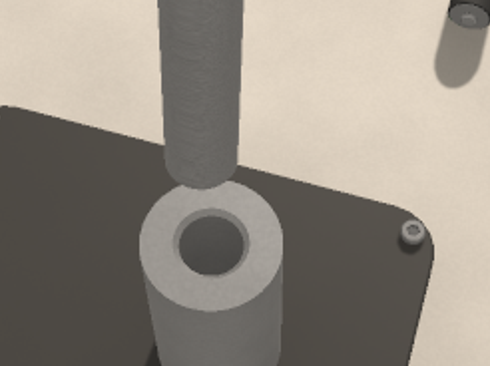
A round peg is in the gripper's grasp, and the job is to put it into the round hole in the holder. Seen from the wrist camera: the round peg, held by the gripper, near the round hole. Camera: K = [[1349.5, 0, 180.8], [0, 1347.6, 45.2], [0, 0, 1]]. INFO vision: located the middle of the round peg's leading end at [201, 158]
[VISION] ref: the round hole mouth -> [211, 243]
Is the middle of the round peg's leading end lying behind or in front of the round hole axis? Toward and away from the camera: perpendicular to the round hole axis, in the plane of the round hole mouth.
in front
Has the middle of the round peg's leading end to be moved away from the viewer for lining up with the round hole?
yes
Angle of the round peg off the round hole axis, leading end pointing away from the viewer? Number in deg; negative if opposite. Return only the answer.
-3
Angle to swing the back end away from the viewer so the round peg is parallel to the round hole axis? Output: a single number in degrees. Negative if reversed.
-3
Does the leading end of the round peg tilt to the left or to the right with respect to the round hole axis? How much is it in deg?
2° left
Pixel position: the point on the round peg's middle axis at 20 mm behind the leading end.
[201, 77]
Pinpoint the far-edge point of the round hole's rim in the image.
[208, 213]
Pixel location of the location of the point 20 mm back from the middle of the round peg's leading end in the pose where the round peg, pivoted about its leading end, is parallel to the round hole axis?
[195, 84]
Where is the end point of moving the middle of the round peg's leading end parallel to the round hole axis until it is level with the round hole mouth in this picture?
[211, 272]
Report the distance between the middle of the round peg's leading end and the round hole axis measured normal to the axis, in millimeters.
5
